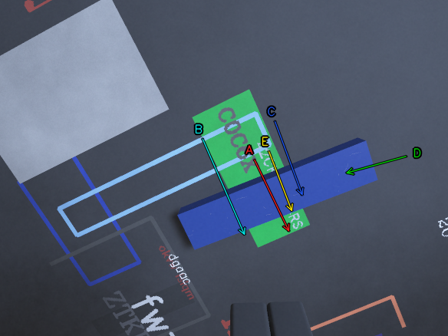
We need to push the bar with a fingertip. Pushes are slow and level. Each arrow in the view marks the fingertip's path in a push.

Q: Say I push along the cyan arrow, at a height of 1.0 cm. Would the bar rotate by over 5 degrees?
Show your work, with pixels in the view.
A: The push goes from (202, 138) to (244, 234).
In the view, it goes mostly down.
The center of mass is at (275, 194).
The push's line passes left of the center of mass.
Pushing down, left of the center of mass, turns it counterclockwise.
Answer: Yes
